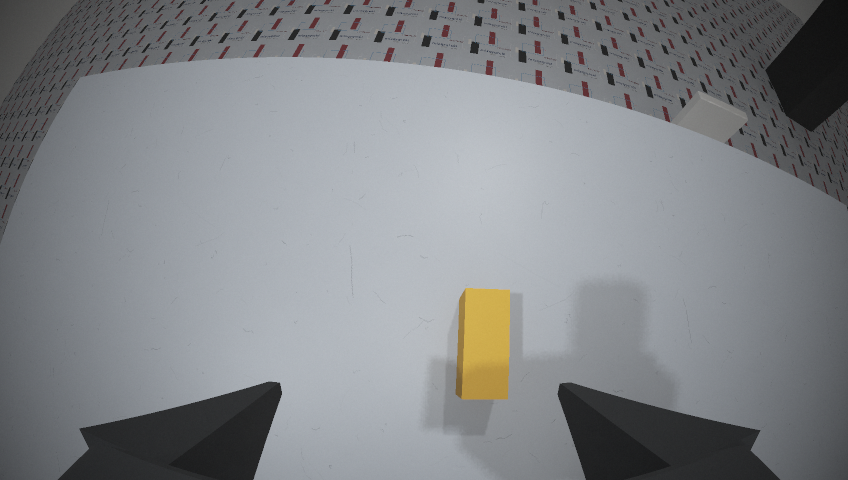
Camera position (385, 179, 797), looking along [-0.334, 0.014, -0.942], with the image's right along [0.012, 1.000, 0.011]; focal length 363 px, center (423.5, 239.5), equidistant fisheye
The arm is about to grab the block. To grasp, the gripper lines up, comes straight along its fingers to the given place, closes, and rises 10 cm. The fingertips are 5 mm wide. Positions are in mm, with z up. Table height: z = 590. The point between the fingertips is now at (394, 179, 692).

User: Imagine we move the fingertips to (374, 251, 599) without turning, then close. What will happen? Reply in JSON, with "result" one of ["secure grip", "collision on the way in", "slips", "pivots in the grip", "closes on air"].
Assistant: {"result": "collision on the way in"}

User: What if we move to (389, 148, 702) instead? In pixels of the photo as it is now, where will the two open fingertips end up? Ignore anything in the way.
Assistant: (179, 357) and (461, 378)

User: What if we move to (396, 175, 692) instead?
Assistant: (269, 391) and (547, 394)

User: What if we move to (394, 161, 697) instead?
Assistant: (222, 382) and (506, 395)

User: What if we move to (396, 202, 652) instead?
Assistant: (375, 390) and (576, 382)
